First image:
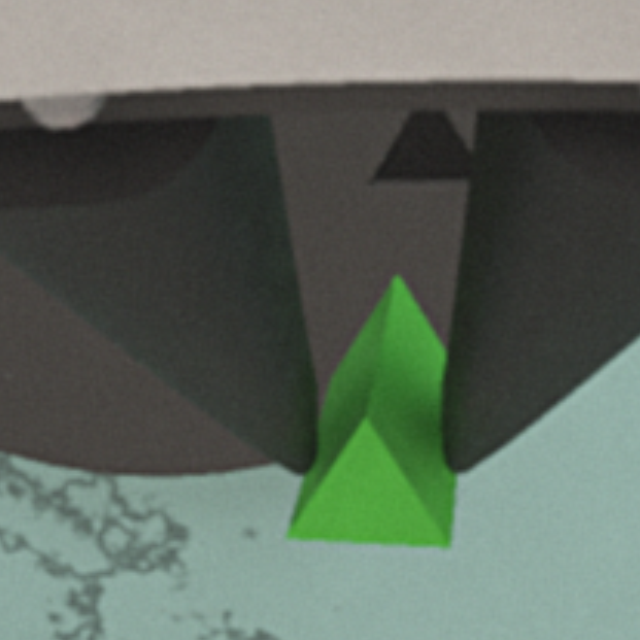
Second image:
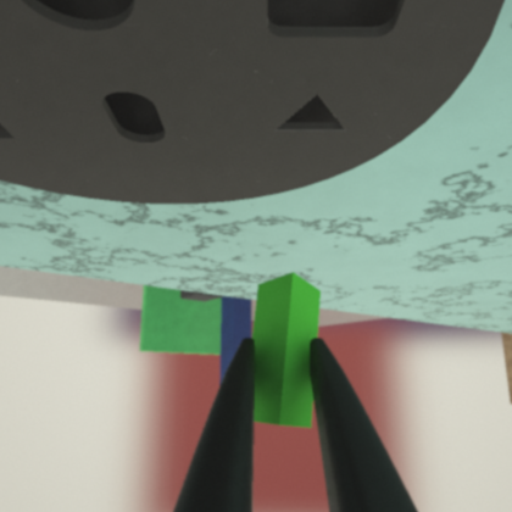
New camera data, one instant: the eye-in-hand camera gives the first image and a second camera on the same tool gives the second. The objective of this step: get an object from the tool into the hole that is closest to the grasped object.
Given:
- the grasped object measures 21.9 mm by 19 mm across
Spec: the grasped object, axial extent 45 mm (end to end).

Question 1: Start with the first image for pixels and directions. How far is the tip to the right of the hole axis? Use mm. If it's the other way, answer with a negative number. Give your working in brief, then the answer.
Tip at [397, 346], hole at [428, 152]
Gap along the axis ≈ 53.1 mm
Pushed straight in, it lands at [391, 214]
Its miss has a component of 42.7 px left
Scale that way ≈ 5.06 px/mm
Offset = 42.7 / 5.06 = 8.4 mm
=> -8.4
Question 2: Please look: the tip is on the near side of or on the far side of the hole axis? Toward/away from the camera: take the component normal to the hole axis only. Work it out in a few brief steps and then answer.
The first image: tip at [397, 346], hole at [428, 152]
The second image: tip at [290, 282], hole at [312, 119]
Let g be the gap along the axis, d the offset away from the first image's camera, and s the offset to the right in the first image
s ≈ -8.4 mm
In the first image it looks 30.1 mm out along the axis: 0.35 g + 0.93 d + 0.05 s = 30.1
In the second image it looks 51.7 mm out along the axis: 0.86 g + 0.51 d + 0.02 s = 51.7
Solving: g = 52.6 mm, d = 13.0 mm
=> Far side
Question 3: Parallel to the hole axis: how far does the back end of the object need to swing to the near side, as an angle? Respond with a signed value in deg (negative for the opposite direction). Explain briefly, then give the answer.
If it were straight, the object would be seen about 30° from end-on
It's seen about 27° from end-on
Its back end leans 30 - 27 = 3° to the near side, so its tip points to the far side
=> -3
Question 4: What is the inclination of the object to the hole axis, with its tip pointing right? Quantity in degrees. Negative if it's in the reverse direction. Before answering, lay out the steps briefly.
Tip at [397, 346]
30 mm back along its center line: [379, 443]
If it were straight, that would be at [402, 455]
The difference has a component of 22.1 px left
At about 7.22 px/mm, that's 22.1 / 7.22 = 3.1 mm
Its back end leans asin(3.1 / 30) = 6° that way, so its tip points right
=> 6
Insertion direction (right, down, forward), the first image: [0.05, -0.55, 0.83]
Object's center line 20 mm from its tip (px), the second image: [285, 342]
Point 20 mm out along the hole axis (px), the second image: [314, 174]
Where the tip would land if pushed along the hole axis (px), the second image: [288, 139]
